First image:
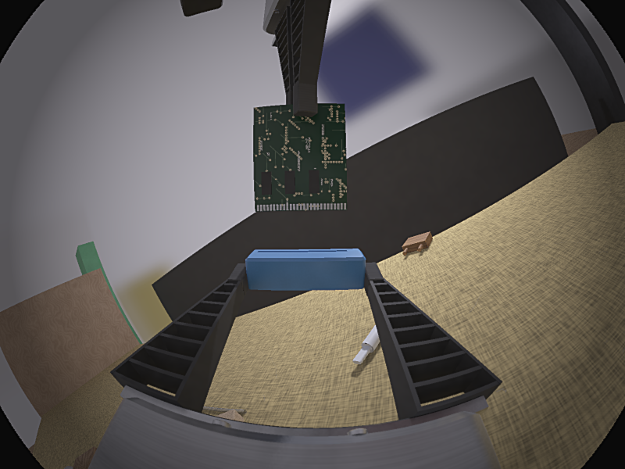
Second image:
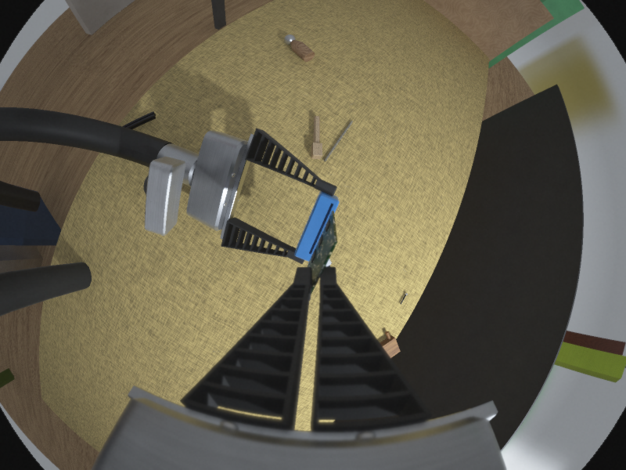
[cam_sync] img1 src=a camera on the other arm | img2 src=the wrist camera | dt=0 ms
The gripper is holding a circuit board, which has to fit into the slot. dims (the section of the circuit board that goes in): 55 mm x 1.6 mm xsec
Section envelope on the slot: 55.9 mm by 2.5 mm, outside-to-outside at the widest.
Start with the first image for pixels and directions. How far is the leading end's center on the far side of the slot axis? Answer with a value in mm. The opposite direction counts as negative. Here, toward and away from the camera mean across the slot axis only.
0.0
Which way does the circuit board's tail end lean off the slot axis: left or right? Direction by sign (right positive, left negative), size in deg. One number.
0
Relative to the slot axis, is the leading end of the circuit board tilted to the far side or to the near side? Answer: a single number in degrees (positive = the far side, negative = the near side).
0
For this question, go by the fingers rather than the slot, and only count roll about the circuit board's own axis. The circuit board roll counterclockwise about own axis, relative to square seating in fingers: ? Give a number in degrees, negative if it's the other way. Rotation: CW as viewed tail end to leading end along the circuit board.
-24
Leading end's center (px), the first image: (300, 210)
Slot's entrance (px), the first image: (301, 251)
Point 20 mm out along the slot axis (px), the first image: (300, 219)
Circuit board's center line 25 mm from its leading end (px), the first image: (299, 168)
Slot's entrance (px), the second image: (320, 229)
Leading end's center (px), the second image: (320, 239)
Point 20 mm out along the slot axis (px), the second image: (320, 237)
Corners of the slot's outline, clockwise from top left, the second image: (331, 203), (333, 204), (311, 254), (308, 253)
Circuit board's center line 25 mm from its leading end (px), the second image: (319, 252)
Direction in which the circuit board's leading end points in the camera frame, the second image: [0.06, -0.36, 0.93]
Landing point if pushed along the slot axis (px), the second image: (320, 229)
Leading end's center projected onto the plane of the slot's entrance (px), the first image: (301, 251)
